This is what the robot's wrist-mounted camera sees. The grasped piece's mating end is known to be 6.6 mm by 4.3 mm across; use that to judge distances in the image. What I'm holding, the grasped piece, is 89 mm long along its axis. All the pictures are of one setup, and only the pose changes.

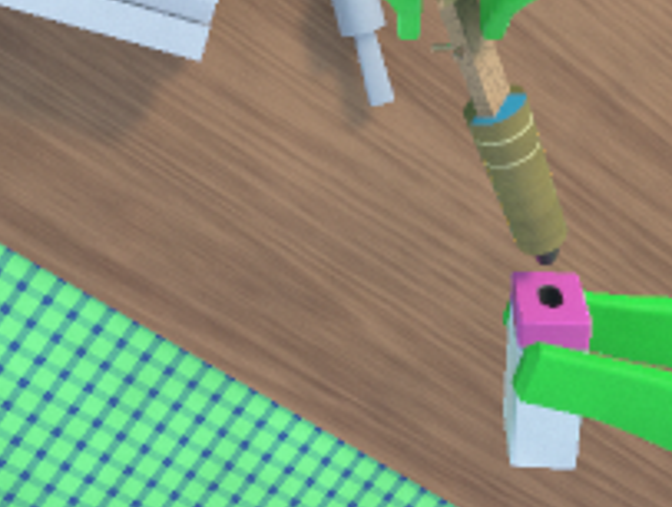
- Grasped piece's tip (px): [548, 255]
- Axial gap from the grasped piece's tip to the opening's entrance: 6.0 mm

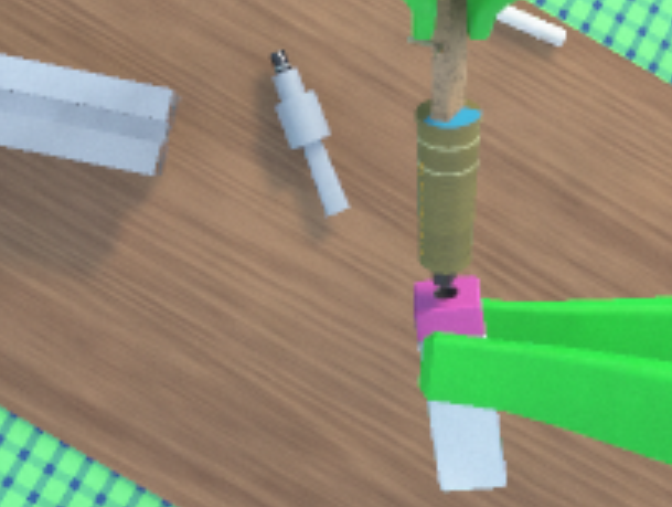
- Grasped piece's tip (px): [444, 278]
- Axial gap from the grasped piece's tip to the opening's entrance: 4.6 mm

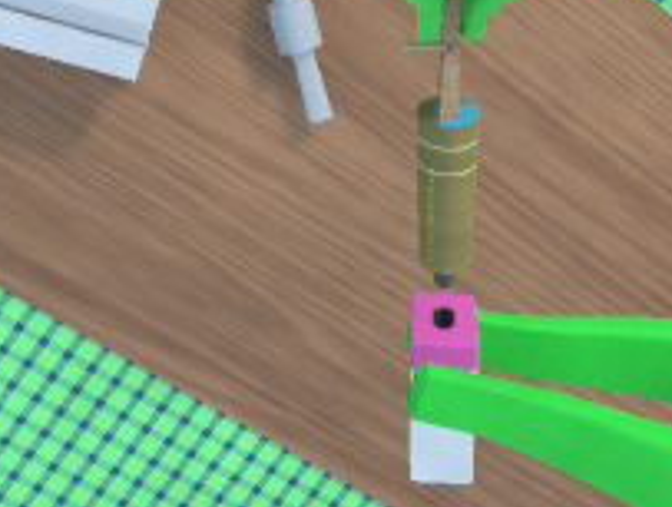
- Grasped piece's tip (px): [444, 278]
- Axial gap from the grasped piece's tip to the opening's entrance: 10.4 mm

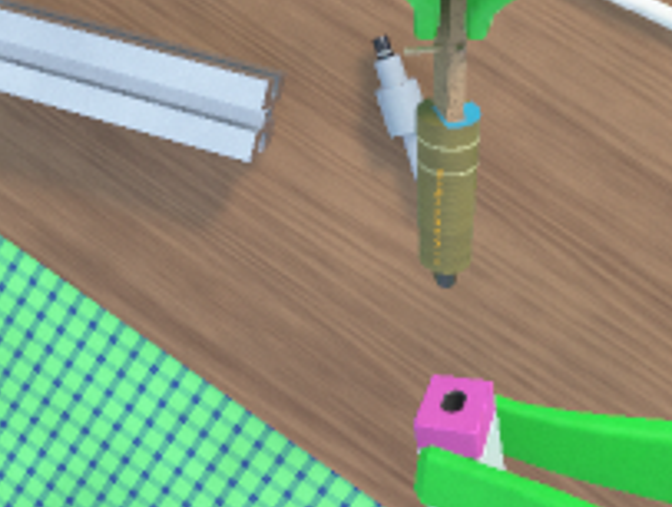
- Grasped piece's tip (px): [444, 278]
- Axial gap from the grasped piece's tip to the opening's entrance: 29.2 mm

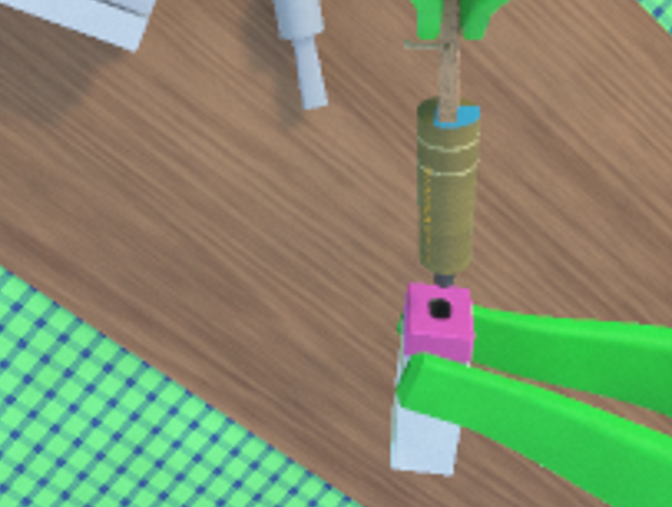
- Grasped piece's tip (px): [444, 278]
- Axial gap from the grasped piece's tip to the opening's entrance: 9.3 mm

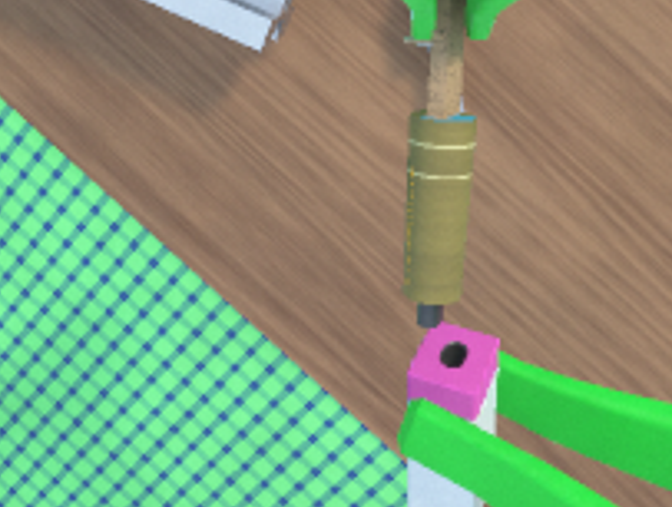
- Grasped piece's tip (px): [429, 322]
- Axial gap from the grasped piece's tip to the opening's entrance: 10.6 mm

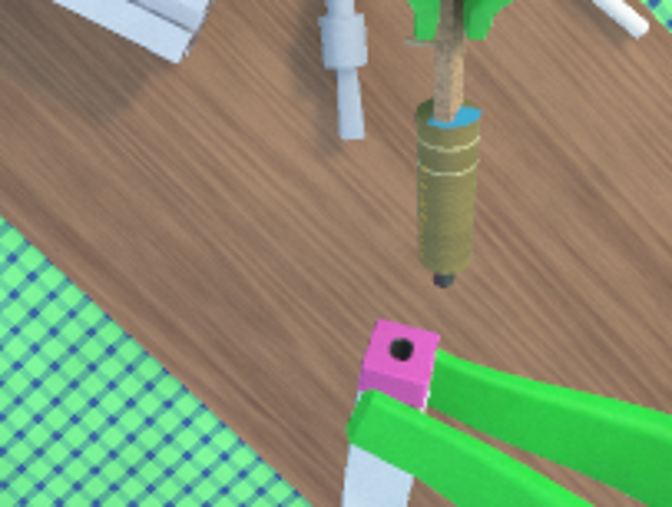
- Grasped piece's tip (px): [444, 278]
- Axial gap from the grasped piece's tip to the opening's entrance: 16.2 mm

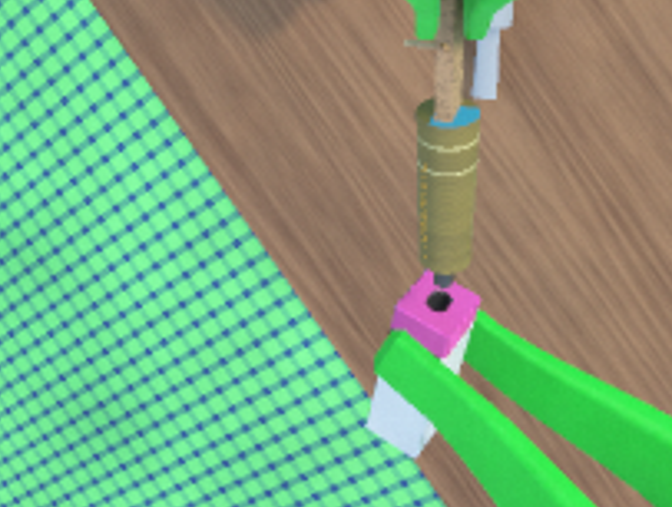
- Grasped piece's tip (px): [444, 278]
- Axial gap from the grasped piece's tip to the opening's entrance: 11.8 mm
